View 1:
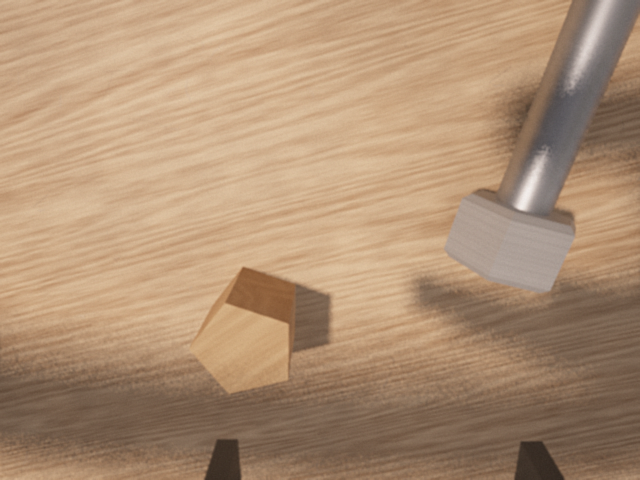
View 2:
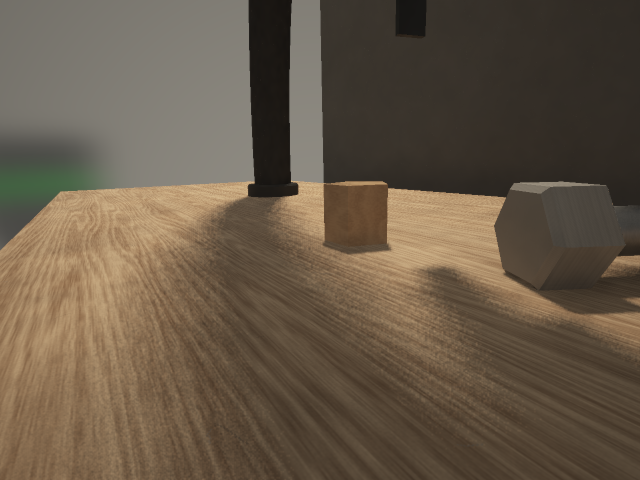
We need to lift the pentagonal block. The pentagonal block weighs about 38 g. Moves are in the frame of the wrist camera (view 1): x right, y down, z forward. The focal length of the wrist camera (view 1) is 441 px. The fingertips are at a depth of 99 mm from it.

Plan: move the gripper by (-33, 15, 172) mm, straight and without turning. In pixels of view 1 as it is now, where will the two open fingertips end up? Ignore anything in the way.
(237, 350) and (336, 350)

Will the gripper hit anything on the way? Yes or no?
Yes
